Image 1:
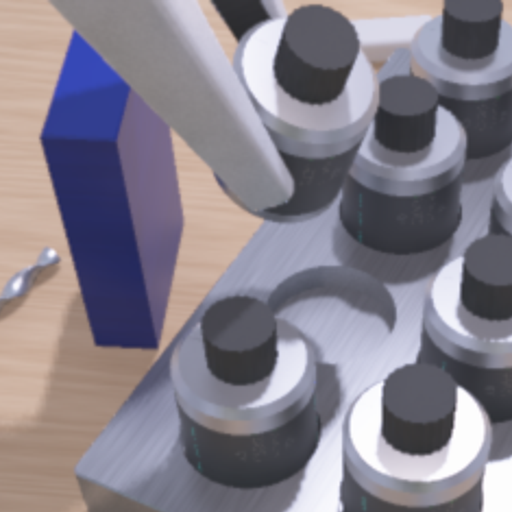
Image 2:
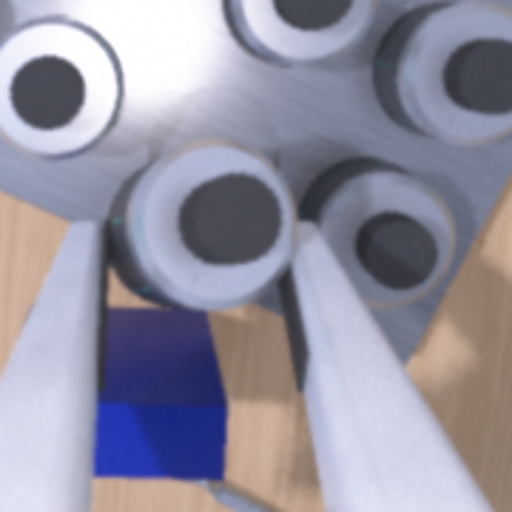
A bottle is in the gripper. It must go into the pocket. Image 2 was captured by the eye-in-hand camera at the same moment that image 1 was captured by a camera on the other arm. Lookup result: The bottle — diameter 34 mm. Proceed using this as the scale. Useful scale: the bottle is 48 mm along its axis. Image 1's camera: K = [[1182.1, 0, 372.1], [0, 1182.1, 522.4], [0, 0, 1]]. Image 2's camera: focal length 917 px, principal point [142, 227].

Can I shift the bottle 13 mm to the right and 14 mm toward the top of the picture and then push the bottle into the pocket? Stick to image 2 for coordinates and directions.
No. Swing the bottle's back end 13° to the left and 16° toward the bottom of the picture, pivoting on its leading end. Then make that move, and guide it straight in.

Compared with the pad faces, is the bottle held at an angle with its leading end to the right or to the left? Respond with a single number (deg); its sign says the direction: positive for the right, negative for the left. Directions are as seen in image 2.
-13

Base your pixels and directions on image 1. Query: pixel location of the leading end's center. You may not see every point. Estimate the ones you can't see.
[275, 168]

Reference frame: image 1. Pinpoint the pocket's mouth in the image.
[330, 312]

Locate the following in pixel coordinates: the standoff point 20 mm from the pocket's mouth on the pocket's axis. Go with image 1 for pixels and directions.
[329, 259]

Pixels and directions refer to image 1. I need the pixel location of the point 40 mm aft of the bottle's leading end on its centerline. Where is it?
[313, 61]

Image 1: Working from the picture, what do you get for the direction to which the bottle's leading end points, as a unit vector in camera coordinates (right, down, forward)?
[-0.28, 0.32, 0.90]

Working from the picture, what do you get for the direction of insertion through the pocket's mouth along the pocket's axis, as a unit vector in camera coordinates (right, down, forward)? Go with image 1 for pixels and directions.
[-0.02, 0.54, 0.84]

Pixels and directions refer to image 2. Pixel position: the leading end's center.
[172, 234]

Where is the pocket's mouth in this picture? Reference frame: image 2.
[214, 153]

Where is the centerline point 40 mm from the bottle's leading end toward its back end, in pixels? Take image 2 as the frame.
[225, 221]

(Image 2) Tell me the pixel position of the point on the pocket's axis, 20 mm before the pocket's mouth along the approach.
[220, 164]

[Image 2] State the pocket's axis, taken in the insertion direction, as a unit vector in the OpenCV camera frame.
[0.00, -0.21, 0.98]

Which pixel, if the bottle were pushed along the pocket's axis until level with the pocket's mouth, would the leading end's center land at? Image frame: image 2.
[167, 204]

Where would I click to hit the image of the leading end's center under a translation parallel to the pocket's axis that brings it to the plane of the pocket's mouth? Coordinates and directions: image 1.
[282, 278]
